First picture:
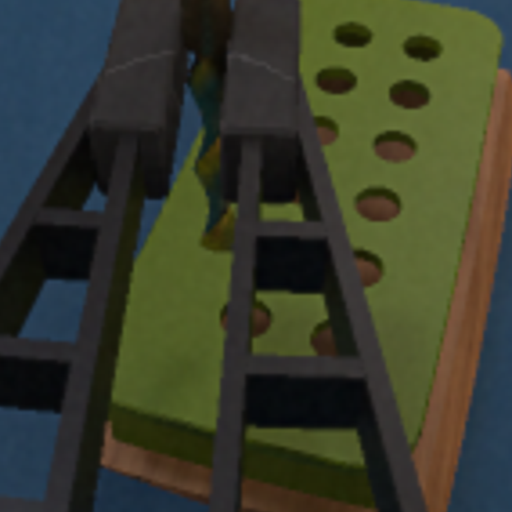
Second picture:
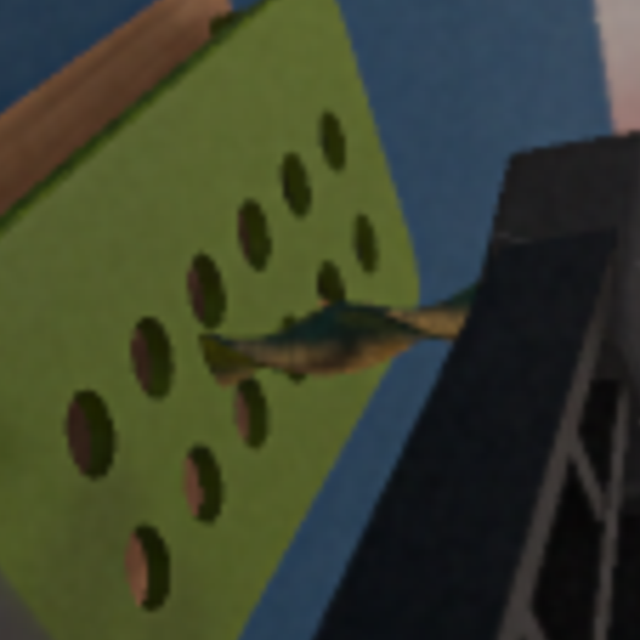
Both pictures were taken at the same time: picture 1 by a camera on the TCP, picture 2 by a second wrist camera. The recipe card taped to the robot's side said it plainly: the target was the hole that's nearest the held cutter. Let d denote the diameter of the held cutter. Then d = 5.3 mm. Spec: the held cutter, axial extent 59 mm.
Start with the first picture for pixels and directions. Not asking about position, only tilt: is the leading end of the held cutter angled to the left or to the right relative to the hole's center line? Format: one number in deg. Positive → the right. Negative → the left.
0.7

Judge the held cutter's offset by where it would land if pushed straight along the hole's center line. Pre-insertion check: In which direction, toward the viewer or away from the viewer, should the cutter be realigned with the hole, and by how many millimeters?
Toward the viewer, 3.0 mm

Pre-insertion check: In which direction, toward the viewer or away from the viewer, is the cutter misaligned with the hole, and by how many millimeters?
Away from the viewer, 3.0 mm
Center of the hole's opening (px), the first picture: (245, 317)
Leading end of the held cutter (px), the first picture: (220, 245)
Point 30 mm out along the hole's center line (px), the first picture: (243, 162)
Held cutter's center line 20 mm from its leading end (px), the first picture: (213, 130)
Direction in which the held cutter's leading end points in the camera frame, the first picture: [0.02, 0.81, 0.58]
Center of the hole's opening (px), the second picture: (91, 434)
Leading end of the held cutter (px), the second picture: (213, 360)
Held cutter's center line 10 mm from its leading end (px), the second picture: (333, 339)
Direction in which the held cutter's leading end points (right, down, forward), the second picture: [-0.96, 0.19, 0.19]
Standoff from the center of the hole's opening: 11.9 mm
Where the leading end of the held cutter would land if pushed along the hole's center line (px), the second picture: (82, 379)
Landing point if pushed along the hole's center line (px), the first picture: (222, 300)

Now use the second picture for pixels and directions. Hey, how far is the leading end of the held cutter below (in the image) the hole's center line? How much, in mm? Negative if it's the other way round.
-4.3

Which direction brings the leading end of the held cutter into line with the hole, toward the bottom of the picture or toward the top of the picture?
Down

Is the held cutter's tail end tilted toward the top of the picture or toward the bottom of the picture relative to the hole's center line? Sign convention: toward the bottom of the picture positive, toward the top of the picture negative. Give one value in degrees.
-1.4
